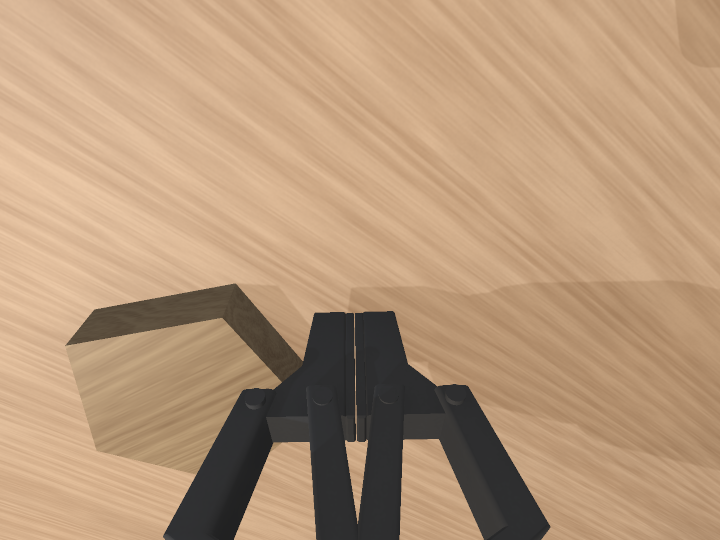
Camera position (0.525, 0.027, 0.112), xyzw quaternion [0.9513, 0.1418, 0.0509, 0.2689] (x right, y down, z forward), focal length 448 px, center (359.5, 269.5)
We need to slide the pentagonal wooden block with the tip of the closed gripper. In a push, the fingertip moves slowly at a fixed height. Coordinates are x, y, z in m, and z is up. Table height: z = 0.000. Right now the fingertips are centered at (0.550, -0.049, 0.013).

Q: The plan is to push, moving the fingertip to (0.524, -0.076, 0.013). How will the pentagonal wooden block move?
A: It slides along with almost no turn.
